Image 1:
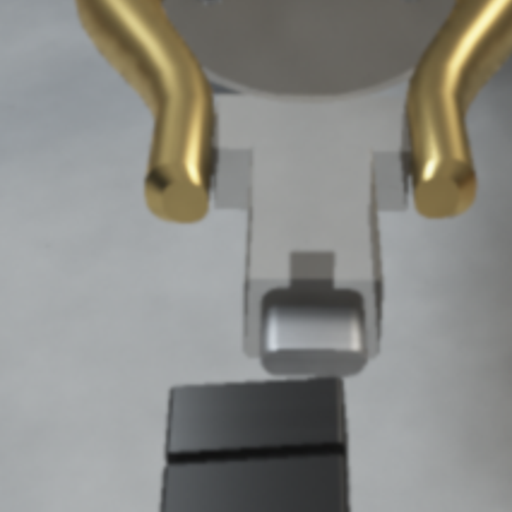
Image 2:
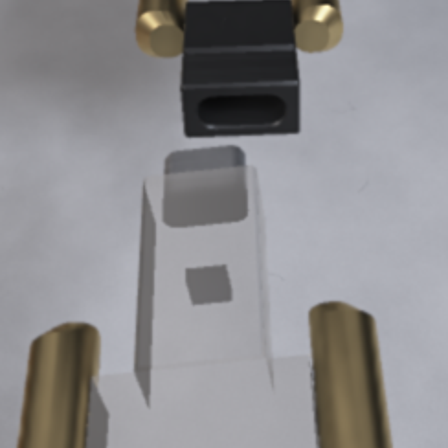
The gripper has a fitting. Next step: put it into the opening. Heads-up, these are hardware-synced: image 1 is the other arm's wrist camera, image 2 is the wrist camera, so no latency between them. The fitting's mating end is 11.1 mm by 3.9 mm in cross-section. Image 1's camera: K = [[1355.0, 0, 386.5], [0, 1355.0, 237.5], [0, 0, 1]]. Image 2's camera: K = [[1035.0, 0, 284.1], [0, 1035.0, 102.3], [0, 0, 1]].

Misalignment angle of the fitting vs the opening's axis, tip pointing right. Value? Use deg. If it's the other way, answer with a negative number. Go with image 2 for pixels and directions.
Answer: -1
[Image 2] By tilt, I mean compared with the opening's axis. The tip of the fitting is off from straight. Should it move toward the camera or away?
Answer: away
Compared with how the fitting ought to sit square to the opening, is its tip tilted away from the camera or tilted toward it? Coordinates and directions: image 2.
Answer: Toward it
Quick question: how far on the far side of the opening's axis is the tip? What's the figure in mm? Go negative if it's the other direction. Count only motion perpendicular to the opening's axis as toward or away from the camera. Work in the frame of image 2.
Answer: +2.3
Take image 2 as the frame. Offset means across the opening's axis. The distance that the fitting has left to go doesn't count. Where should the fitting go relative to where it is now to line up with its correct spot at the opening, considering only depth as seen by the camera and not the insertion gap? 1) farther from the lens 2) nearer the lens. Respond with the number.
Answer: 2
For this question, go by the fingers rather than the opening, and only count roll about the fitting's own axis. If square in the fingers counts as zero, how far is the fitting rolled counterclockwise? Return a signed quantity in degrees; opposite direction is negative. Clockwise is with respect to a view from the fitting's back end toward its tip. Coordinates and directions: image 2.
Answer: +2
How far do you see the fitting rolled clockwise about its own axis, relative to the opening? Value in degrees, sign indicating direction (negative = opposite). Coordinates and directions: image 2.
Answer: -5
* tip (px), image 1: [313, 362]
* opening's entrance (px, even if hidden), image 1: [260, 408]
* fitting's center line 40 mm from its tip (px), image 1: [311, 153]
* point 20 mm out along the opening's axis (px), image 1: [263, 260]
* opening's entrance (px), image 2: [241, 111]
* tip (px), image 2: [205, 157]
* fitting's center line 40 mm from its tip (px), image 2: [206, 437]
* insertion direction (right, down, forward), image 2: [-0.05, -0.60, 0.80]
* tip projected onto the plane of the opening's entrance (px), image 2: [205, 124]
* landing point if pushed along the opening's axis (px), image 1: [314, 418]
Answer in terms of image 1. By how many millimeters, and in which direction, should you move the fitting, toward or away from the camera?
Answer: 1.6 mm toward the camera
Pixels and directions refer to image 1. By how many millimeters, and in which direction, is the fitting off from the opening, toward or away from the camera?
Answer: 1.6 mm away from the camera
